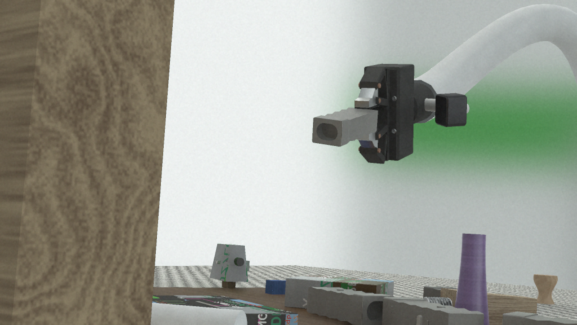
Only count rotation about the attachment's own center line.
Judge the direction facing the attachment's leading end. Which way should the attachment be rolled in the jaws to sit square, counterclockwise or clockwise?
counterclockwise
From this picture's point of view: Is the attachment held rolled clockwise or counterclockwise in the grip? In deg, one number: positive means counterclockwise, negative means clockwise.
-4
